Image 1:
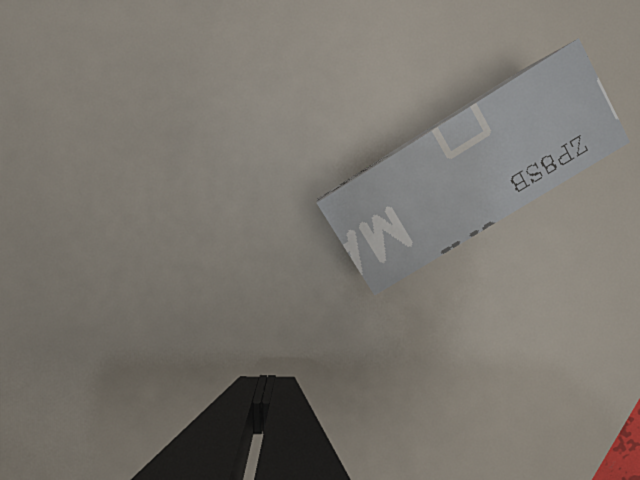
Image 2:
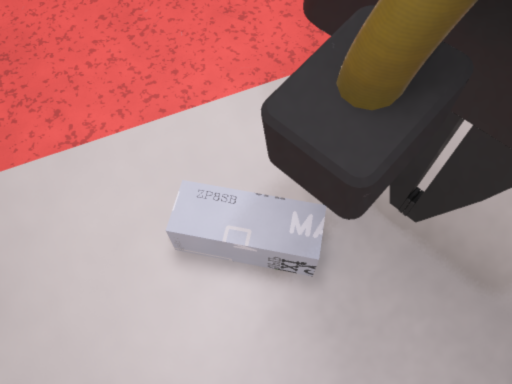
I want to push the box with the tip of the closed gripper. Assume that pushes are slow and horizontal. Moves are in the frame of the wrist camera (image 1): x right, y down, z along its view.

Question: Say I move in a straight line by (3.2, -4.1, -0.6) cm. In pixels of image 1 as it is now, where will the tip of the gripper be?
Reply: (373, 256)

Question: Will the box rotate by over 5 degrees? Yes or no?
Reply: No
